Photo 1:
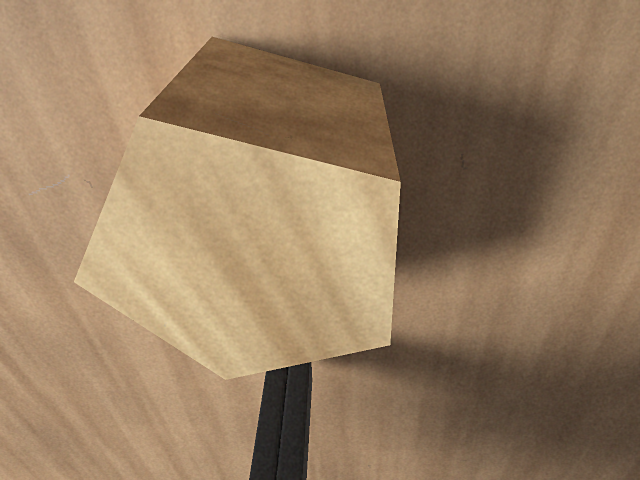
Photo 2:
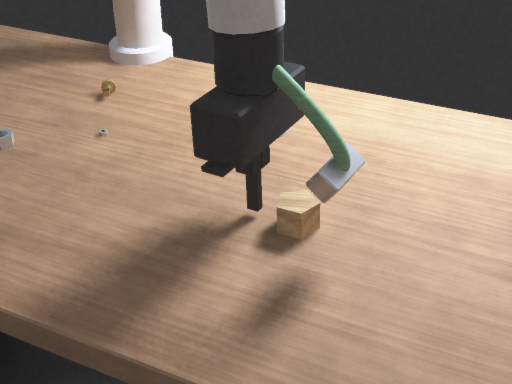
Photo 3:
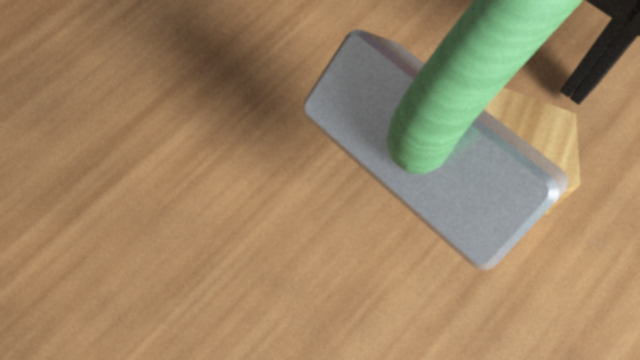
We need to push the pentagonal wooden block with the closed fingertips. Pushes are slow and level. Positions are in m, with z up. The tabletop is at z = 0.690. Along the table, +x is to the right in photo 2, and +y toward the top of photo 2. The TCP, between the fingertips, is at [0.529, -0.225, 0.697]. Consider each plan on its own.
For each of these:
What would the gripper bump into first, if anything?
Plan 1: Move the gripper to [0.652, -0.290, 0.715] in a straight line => The pentagonal wooden block
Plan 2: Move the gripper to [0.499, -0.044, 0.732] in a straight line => Nothing
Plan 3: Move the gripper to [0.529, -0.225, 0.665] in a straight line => The table
